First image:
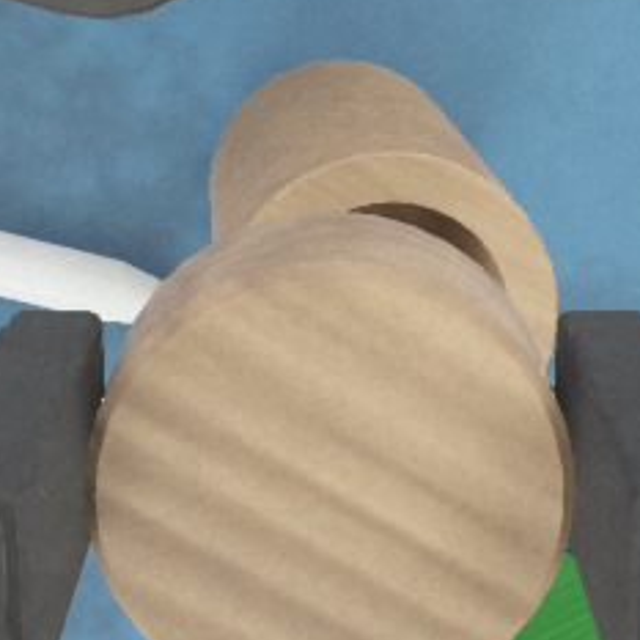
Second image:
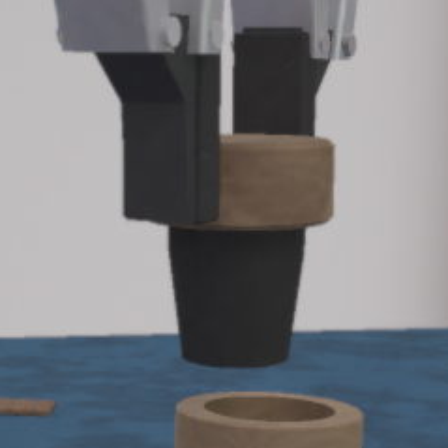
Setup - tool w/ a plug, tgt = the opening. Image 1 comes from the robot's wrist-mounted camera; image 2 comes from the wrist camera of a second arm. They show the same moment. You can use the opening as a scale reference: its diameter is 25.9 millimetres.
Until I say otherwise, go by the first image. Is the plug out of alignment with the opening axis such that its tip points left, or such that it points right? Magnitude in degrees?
5 degrees right
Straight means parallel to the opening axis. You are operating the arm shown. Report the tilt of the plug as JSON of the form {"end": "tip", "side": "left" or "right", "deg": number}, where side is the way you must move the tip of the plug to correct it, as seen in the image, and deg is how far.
{"end": "tip", "side": "left", "deg": 5}
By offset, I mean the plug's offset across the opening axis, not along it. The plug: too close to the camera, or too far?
Too close
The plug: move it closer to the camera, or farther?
Farther
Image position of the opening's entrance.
[388, 320]
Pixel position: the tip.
[329, 313]
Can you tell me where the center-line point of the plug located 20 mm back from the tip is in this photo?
[329, 390]
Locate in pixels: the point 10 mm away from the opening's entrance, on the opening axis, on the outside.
[401, 352]
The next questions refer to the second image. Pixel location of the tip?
[234, 356]
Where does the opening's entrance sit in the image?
[269, 408]
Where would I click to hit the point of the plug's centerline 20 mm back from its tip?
[236, 252]
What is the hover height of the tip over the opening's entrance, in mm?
11
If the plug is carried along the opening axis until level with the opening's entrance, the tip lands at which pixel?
[232, 411]
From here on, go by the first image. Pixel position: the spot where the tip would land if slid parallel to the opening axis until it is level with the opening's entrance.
[320, 281]
